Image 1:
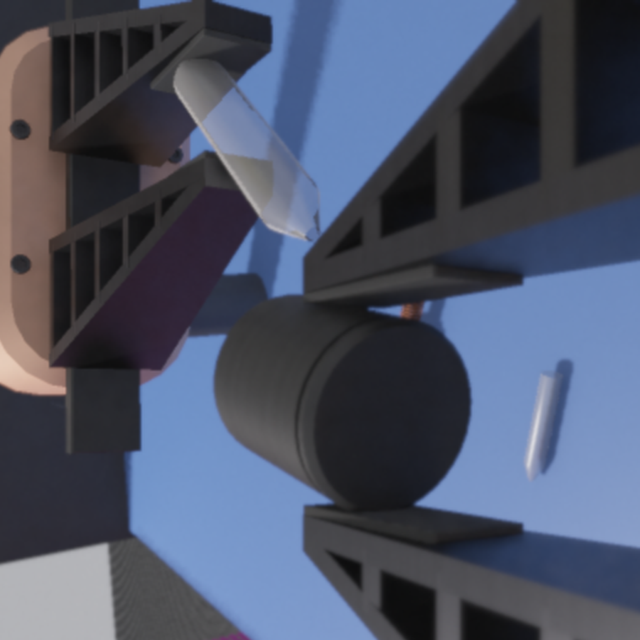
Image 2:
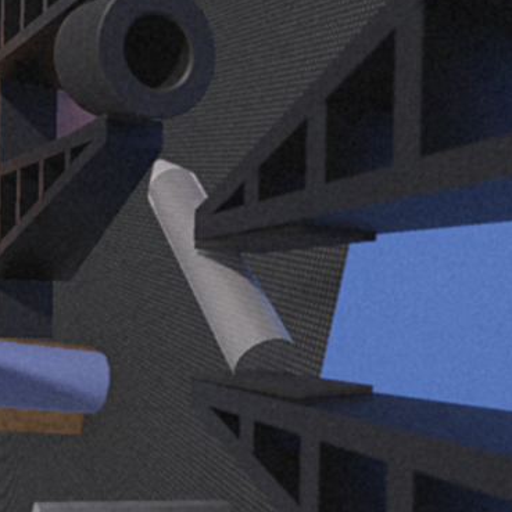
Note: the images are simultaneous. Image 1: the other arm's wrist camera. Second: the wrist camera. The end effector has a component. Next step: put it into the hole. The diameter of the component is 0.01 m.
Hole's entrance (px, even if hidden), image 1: [290, 377]
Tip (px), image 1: [313, 234]
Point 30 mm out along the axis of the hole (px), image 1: [214, 346]
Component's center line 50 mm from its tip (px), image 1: [208, 91]
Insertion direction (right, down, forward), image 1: [0.53, 0.21, -0.82]
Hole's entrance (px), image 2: [159, 52]
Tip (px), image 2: [159, 165]
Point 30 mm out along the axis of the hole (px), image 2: [237, 38]
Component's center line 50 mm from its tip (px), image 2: [253, 340]
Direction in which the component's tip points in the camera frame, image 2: [-0.36, -0.67, 0.65]
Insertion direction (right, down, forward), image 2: [-0.50, -0.24, 0.83]
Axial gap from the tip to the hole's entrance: 1.5 mm
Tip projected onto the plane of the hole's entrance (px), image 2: [156, 164]
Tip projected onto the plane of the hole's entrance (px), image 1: [317, 235]
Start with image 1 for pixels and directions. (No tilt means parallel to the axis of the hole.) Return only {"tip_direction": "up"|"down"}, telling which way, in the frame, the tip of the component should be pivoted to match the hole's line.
{"tip_direction": "up"}
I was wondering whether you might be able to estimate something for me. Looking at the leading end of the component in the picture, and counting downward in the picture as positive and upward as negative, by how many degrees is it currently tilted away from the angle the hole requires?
+28°
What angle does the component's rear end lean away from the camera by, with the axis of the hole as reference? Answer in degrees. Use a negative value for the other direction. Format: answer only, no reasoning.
-6
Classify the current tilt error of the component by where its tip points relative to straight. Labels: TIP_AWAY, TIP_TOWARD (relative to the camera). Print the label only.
TIP_AWAY
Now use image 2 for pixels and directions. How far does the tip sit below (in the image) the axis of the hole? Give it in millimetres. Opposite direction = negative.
21.3
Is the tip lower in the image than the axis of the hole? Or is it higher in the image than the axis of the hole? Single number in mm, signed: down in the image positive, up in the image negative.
21.3
